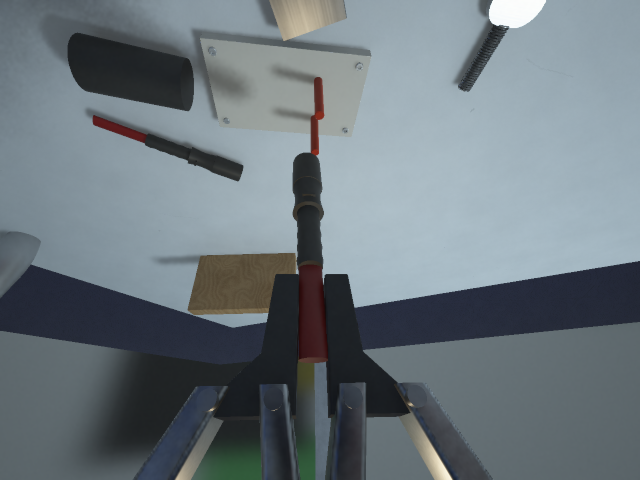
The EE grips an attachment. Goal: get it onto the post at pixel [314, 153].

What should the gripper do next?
Tilt the attachment's tail end 12° away from the camera, pivoting on its leading end. Shift the attachment 4.7 mm right and 10.8 mm away from the camera. Then push it straight on.
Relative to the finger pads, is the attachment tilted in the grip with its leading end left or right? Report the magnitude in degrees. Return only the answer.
left, 1°
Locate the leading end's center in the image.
(306, 164)
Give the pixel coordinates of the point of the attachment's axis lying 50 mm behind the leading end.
(309, 233)
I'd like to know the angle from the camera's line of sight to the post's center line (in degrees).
40°
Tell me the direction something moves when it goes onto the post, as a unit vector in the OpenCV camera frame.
[-0.02, -0.85, 0.53]
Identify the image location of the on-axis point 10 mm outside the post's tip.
(315, 164)
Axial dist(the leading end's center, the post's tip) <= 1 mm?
no
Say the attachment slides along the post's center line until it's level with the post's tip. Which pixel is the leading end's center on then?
(306, 137)
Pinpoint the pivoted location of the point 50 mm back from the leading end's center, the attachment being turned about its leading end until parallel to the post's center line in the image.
(305, 248)
